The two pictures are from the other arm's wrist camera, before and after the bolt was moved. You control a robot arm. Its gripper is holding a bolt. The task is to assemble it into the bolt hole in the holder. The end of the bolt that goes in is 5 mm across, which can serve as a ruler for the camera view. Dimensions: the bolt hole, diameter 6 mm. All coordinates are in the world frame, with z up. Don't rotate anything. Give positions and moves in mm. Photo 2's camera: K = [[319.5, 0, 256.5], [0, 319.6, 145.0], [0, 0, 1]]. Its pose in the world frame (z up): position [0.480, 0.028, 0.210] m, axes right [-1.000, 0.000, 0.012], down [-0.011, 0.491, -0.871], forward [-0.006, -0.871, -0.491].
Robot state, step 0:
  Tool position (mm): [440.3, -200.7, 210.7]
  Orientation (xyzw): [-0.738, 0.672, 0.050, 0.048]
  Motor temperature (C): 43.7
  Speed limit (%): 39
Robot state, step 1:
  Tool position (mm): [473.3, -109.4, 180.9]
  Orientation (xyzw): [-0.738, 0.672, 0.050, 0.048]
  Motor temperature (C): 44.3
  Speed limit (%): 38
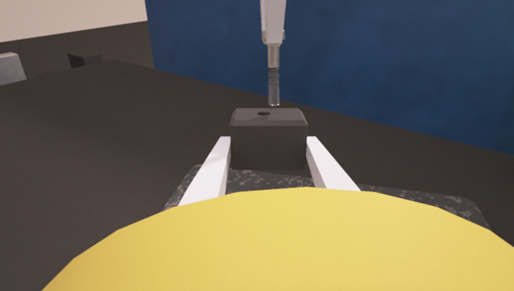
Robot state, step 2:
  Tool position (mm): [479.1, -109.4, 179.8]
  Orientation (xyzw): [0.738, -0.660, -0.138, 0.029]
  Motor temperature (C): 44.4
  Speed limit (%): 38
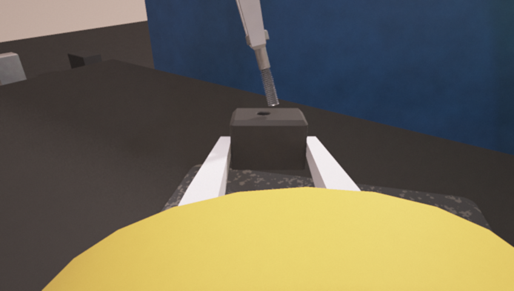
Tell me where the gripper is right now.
[479.1, -109.4, 179.8]
